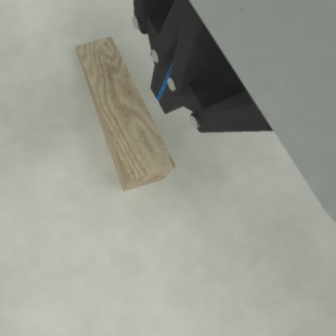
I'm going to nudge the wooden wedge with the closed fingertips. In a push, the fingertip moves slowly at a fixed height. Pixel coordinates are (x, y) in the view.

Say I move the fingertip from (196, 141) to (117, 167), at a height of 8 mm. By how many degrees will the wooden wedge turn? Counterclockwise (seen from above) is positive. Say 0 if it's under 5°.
-38

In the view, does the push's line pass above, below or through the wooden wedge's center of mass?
Below it

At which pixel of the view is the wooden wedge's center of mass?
(125, 123)

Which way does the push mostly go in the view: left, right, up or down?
left
